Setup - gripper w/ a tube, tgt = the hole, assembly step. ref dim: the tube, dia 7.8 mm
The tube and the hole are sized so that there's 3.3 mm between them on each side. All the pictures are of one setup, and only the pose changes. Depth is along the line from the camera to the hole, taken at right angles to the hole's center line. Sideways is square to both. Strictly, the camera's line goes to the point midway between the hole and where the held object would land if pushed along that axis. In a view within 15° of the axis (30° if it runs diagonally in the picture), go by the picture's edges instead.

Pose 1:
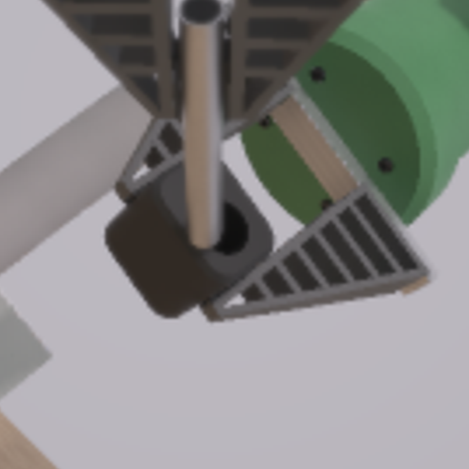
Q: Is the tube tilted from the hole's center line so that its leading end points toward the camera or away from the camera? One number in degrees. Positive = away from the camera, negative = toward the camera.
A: 19
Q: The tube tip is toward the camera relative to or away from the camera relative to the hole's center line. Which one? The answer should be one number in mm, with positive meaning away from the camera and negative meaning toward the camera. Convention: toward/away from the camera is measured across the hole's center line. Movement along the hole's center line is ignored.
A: -8
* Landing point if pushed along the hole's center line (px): (198, 237)
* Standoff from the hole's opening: 3 mm

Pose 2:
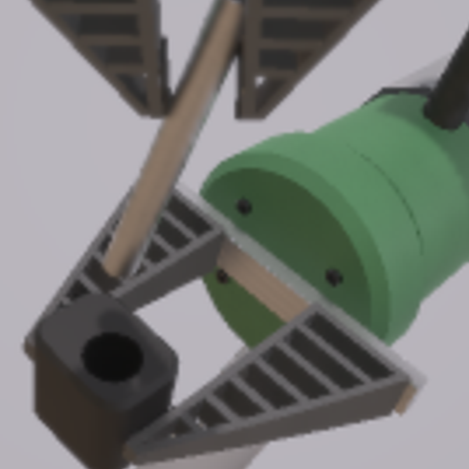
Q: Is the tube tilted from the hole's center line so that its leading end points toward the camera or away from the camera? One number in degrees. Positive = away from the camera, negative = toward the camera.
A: 3
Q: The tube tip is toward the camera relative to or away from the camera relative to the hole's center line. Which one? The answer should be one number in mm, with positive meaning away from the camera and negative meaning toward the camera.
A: 14
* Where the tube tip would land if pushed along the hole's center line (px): (114, 311)
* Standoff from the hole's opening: 17 mm

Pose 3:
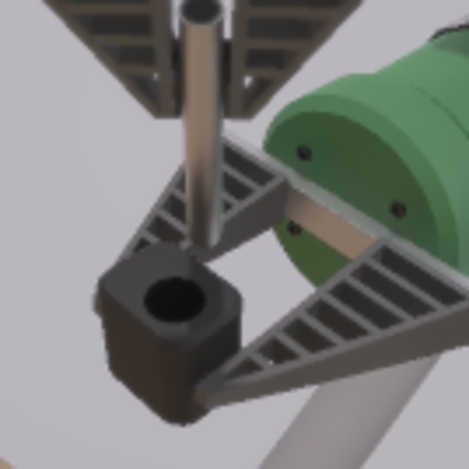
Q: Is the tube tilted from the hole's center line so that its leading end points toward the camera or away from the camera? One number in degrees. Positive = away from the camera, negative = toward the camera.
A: 18
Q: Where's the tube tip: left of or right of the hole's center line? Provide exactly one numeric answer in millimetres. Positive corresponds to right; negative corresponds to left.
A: 7
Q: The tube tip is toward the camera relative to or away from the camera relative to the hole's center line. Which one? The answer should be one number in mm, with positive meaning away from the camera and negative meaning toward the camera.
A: 13
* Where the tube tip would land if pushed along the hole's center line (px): (205, 257)
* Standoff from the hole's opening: 8 mm

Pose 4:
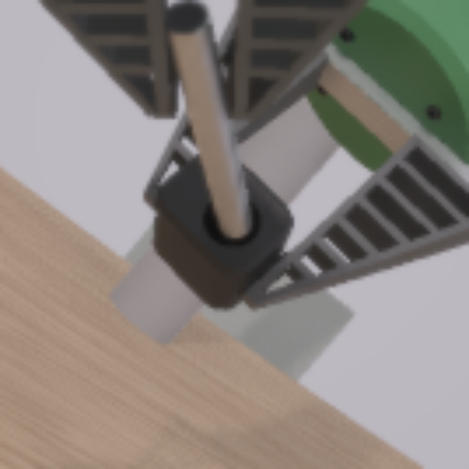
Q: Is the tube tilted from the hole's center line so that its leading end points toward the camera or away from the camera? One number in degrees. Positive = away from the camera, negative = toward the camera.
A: 0
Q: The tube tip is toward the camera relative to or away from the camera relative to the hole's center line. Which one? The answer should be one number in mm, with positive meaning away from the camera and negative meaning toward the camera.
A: -4
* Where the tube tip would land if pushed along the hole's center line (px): (231, 236)
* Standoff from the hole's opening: 9 mm
